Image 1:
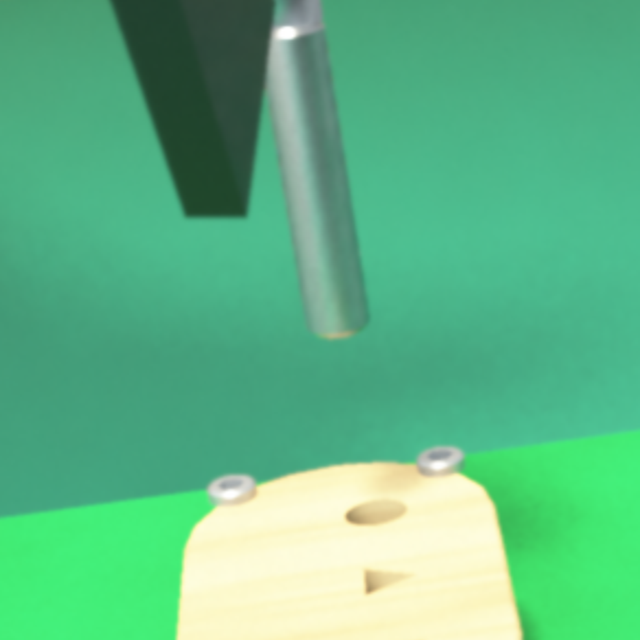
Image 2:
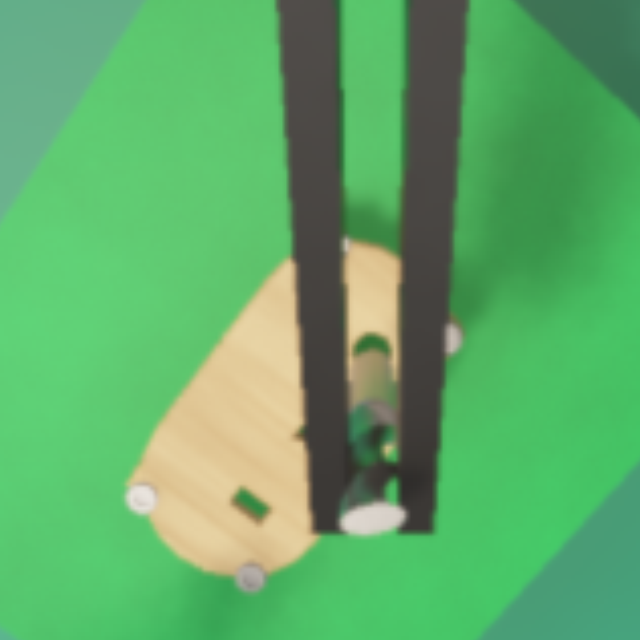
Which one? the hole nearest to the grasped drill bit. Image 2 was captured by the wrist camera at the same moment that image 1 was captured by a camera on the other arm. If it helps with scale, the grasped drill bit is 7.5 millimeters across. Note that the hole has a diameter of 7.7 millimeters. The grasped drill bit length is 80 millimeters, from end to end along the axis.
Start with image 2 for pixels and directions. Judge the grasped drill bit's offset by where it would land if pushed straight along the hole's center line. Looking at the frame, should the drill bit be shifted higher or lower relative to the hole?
Lower

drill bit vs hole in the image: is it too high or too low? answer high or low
high
